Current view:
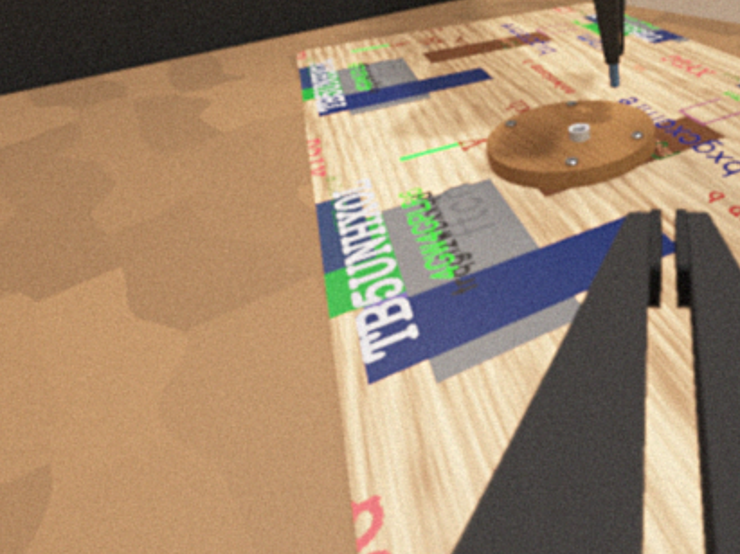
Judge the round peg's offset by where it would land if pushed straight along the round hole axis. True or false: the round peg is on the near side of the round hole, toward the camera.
False
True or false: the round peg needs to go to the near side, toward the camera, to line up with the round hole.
True
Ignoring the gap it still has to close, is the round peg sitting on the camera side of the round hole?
No
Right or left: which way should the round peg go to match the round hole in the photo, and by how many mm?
Left, 21.3 mm
